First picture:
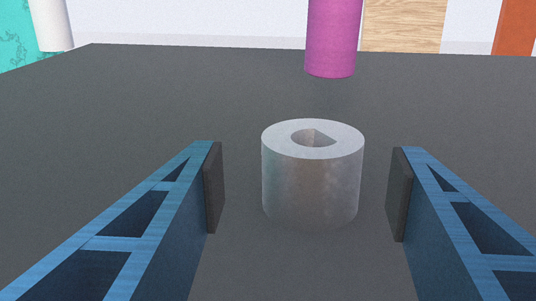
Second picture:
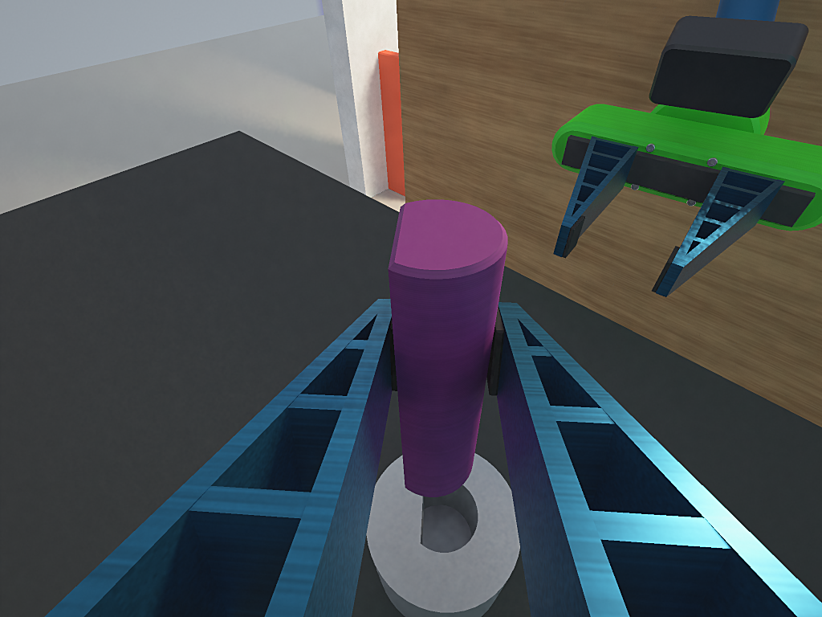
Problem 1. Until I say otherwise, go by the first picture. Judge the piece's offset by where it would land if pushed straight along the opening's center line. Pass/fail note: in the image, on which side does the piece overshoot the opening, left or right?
Right

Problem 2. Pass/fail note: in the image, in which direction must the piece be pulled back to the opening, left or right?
Left

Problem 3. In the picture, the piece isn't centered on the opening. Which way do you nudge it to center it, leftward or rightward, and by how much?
Leftward, 6.4 mm

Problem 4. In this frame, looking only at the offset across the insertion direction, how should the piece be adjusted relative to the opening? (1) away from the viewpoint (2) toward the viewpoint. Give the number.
1

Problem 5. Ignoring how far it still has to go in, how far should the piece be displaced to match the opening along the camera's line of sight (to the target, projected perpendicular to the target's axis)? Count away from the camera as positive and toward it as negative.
+0.8 mm

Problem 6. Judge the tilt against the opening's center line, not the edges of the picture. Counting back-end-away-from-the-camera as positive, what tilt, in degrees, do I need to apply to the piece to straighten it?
3 degrees

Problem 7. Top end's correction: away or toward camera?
away

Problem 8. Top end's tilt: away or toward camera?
toward

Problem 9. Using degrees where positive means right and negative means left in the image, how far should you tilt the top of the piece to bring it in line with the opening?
-2°
